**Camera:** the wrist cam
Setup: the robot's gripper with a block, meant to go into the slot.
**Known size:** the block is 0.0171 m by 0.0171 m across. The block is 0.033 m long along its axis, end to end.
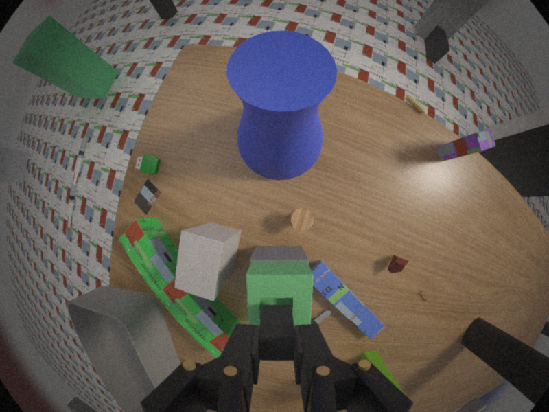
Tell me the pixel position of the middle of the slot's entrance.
(276, 312)
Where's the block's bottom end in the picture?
(277, 315)
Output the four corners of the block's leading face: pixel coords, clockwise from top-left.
(263, 304), (291, 304), (290, 326), (263, 326)
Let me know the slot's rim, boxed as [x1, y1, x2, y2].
[259, 297, 293, 325]
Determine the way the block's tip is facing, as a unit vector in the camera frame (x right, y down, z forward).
[0.01, -0.01, 1.00]
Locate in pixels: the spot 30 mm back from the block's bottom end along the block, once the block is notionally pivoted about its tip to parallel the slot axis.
(277, 345)
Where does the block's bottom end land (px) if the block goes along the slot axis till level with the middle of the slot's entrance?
(277, 314)
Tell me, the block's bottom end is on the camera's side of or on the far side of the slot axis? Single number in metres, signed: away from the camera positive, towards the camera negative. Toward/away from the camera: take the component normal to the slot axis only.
0.0015
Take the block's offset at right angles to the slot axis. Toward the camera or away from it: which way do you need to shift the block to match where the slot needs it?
Toward
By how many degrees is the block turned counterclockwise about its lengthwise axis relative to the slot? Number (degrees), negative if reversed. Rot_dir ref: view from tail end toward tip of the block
0
